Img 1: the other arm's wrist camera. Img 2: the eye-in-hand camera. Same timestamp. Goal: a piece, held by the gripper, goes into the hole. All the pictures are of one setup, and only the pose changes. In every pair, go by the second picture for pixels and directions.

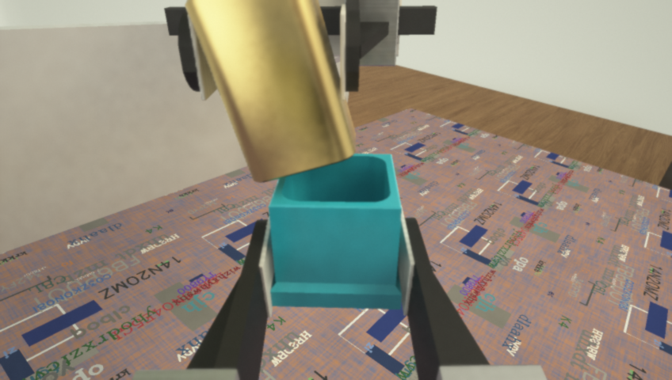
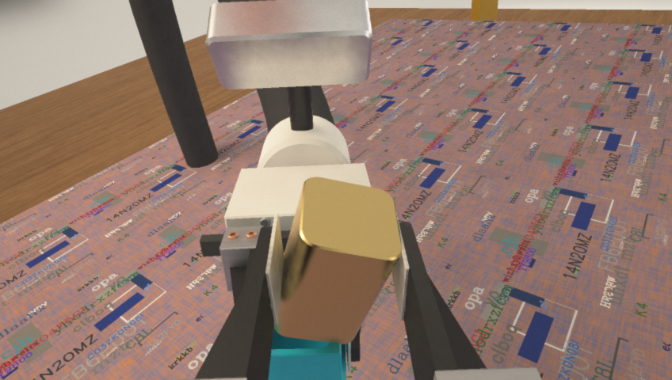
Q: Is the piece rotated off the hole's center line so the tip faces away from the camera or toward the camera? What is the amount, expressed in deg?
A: Away, 9 deg
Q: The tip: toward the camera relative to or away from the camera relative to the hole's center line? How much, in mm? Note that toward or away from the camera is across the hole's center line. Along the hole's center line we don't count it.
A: Toward, 1.7 mm
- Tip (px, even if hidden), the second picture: (315, 303)
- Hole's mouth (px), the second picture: (293, 313)
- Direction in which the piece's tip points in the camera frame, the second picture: [-0.26, 0.73, 0.63]

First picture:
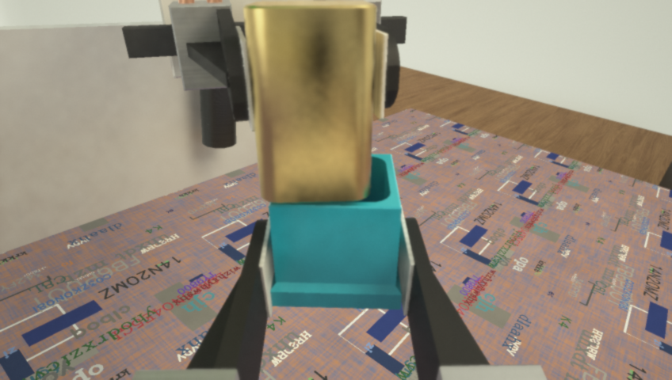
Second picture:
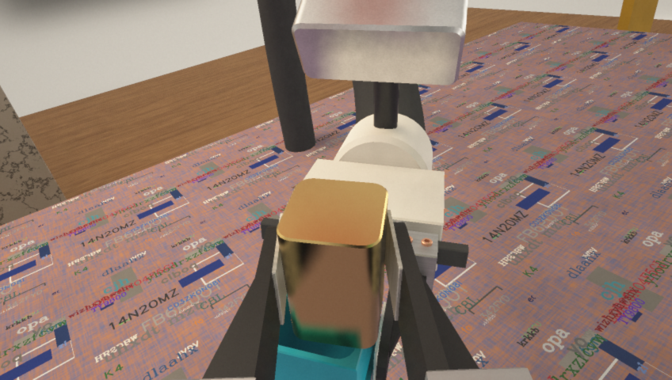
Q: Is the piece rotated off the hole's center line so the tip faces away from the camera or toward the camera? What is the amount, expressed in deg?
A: Away, 2 deg
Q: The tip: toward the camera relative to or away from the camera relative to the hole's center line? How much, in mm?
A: Away, 1.4 mm
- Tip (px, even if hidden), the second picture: (339, 309)
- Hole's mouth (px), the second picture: (320, 315)
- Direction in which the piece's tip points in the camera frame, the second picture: [0.04, 0.80, 0.60]

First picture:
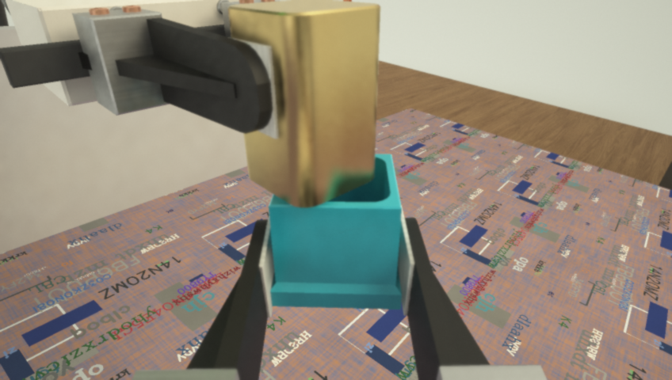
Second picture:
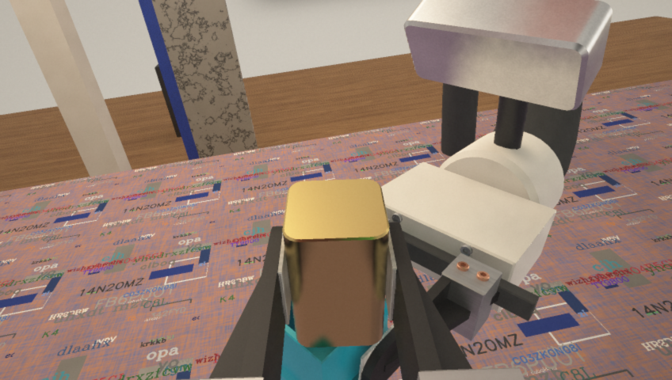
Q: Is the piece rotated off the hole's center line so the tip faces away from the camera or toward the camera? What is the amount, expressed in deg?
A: 0 deg
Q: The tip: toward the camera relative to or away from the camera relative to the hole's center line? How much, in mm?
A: Toward, 4.1 mm
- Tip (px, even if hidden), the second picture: (338, 311)
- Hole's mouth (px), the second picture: (321, 302)
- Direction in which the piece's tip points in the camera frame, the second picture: [0.03, 0.82, 0.56]

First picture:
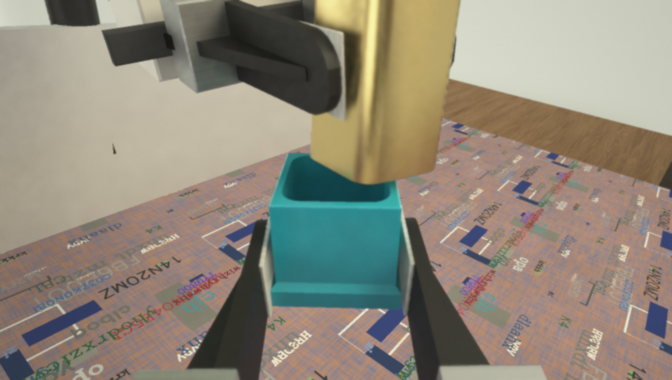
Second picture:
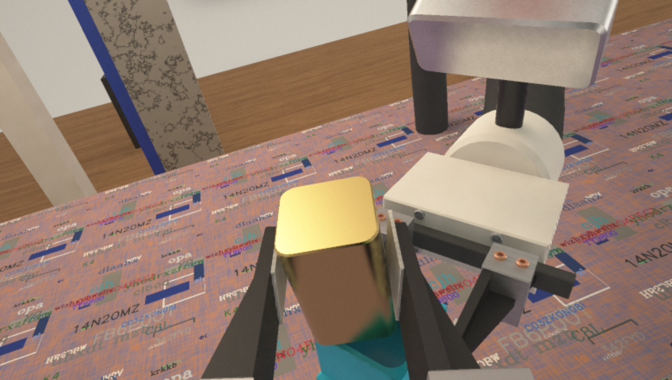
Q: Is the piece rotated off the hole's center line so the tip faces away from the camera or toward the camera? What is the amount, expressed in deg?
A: Away, 3 deg
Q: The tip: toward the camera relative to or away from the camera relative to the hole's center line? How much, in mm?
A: Away, 3.5 mm
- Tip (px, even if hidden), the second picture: (353, 305)
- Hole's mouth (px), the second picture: (380, 318)
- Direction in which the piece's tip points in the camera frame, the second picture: [0.20, 0.75, 0.62]
